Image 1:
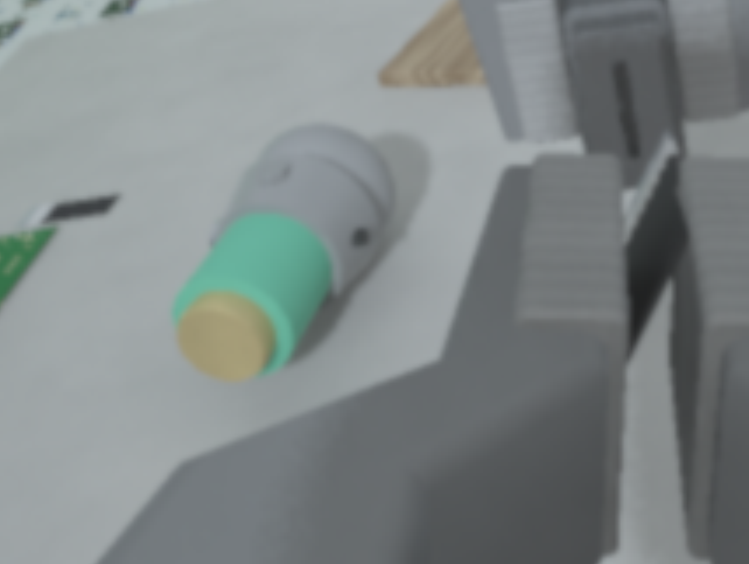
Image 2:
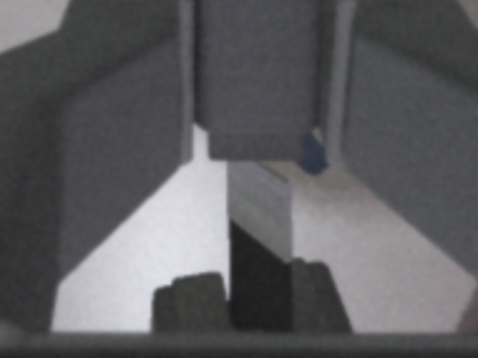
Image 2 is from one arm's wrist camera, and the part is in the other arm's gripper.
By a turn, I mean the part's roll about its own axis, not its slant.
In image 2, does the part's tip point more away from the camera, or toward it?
toward
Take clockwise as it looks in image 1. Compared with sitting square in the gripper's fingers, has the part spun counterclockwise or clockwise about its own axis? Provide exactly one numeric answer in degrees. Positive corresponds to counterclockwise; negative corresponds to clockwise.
-24
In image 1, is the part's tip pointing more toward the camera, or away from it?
away
